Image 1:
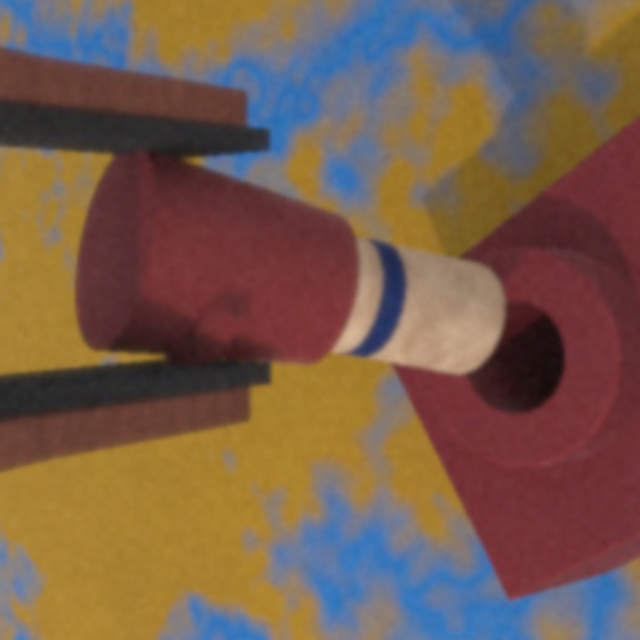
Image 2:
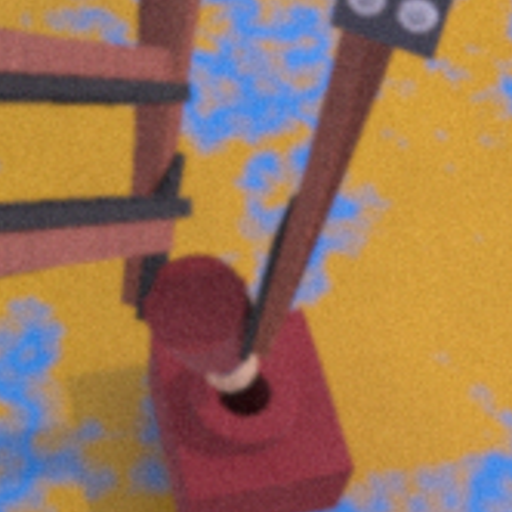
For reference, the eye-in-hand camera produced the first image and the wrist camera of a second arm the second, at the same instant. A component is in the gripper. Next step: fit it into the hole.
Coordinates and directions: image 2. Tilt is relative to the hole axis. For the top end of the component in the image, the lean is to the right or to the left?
left
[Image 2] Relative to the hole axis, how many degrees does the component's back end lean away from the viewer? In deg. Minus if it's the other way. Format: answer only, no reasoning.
-17
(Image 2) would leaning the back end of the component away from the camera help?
yes
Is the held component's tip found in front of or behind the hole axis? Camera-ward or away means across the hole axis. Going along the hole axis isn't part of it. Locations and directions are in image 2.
Behind
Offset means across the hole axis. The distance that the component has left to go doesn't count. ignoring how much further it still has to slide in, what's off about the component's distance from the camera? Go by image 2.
it's too far
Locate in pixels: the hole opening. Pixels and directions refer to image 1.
(513, 357)
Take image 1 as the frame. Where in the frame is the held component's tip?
(468, 319)
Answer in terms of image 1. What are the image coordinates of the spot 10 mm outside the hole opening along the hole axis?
(469, 359)
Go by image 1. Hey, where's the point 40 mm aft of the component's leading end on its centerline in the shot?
(180, 261)
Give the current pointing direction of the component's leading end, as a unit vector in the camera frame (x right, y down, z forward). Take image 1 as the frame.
[0.91, 0.15, 0.38]
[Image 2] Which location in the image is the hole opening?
(244, 392)
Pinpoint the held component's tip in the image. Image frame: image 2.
(231, 365)
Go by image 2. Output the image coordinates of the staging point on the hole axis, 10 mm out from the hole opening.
(248, 373)
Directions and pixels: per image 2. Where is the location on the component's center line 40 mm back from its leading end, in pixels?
(201, 315)
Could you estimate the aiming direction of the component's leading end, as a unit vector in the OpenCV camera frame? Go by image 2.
[0.30, 0.39, 0.87]
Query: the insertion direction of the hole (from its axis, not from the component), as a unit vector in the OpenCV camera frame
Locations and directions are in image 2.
[0.03, 0.61, 0.79]
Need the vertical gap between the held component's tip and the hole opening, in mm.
10.6 mm
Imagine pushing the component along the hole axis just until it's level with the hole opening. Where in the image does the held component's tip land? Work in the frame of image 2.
(227, 385)
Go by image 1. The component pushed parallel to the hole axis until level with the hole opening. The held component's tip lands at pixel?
(515, 319)
